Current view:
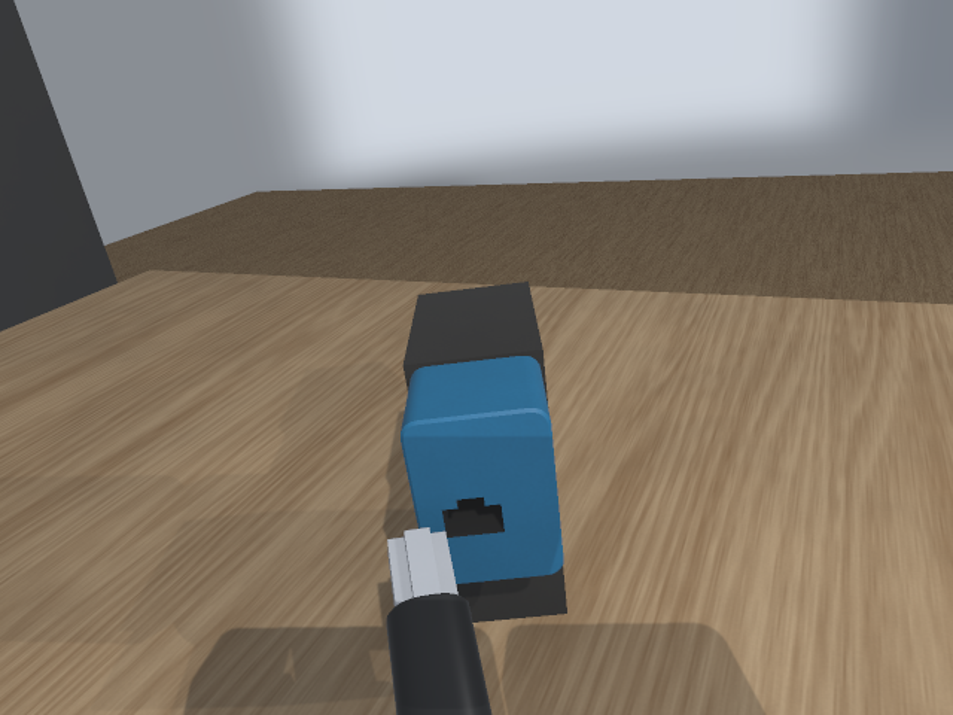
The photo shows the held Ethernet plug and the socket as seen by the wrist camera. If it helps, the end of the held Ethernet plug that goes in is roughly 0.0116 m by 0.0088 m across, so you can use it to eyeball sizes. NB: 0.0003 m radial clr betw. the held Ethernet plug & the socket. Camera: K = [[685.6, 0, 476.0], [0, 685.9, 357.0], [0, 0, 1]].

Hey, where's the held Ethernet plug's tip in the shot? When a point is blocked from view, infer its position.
(416, 543)
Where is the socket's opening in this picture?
(473, 521)
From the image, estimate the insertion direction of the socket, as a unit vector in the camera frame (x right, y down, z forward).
[0.00, -0.43, 0.90]
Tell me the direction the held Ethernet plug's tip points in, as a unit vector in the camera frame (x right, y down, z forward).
[-0.20, -0.67, 0.71]
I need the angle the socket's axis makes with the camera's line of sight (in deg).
39°
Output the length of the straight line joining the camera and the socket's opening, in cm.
14.6 cm
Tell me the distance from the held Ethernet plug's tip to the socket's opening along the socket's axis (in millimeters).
4.7 mm
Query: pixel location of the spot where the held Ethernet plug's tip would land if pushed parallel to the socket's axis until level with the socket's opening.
(418, 528)
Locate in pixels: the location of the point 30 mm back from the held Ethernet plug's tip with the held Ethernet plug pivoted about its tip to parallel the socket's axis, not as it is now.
(402, 668)
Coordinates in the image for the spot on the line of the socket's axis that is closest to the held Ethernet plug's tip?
(473, 536)
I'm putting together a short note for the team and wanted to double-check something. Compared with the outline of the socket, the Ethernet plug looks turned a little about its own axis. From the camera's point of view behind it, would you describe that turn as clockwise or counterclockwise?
Clockwise
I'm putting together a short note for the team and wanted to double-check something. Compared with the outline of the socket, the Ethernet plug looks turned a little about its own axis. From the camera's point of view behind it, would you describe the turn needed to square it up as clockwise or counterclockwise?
Counterclockwise
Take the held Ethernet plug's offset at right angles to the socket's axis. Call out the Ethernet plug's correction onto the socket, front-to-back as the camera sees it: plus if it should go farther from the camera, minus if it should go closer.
-2.6 mm
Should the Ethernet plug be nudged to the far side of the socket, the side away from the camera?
No
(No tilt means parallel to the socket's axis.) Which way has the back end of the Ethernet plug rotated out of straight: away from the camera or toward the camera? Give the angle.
Away from the camera, 17°
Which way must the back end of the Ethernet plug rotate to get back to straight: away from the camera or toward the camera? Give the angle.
Toward the camera, 17°
